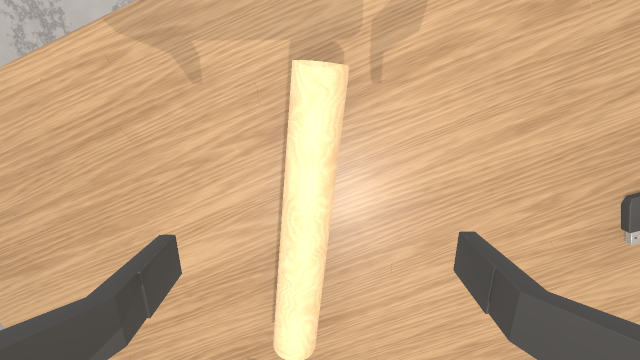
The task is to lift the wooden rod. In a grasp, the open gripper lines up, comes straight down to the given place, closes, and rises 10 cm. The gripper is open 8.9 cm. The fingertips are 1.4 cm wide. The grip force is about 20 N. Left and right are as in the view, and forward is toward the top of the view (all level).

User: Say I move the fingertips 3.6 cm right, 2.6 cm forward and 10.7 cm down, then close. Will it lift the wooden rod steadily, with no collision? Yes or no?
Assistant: No

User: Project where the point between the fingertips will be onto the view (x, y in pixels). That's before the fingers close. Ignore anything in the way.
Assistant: [373, 126]

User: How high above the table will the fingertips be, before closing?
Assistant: 1.5 cm
